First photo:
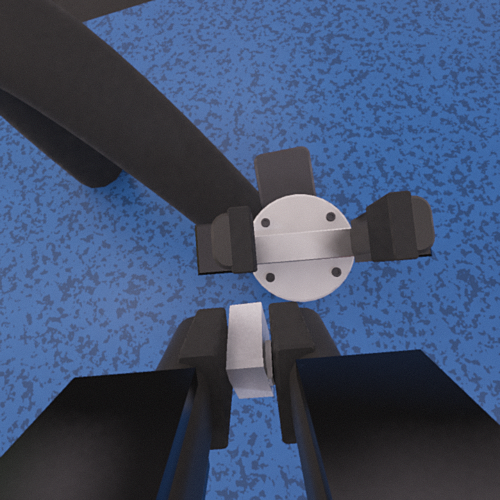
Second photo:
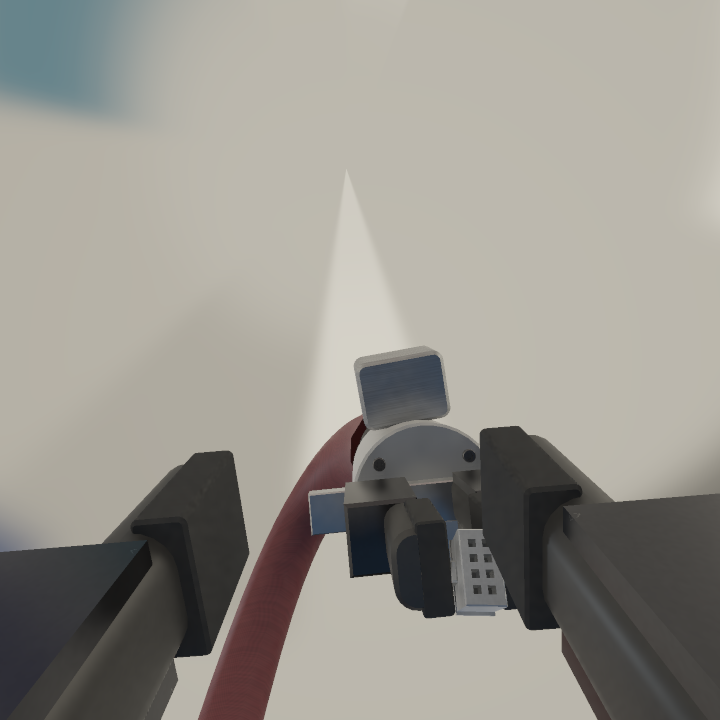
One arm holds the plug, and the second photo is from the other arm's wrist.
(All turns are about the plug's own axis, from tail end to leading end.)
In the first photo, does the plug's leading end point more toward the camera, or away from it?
away
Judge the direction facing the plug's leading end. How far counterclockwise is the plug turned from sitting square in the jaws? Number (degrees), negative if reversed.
-6
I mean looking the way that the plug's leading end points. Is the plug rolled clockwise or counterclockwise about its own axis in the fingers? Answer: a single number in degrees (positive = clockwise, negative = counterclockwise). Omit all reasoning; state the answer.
-6
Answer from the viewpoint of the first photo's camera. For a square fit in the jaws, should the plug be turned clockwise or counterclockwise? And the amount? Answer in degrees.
6° clockwise
